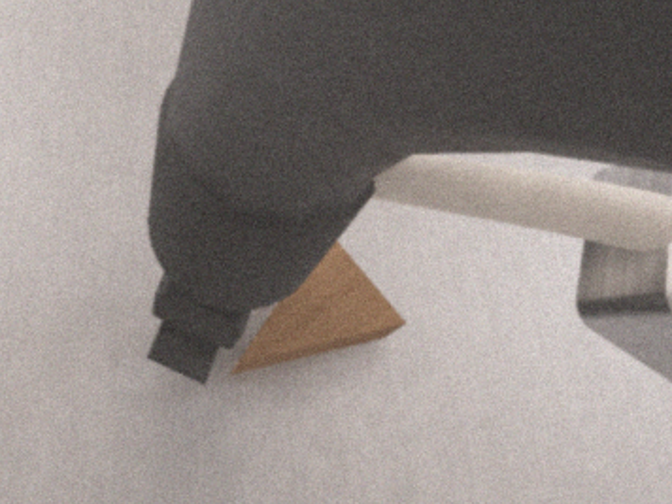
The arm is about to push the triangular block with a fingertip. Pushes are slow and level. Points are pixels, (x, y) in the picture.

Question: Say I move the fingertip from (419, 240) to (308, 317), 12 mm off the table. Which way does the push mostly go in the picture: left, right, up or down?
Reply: left

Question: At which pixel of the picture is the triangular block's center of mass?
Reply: (317, 311)

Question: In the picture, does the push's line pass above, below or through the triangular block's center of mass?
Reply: Through it

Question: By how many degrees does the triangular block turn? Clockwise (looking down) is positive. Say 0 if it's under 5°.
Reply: 0
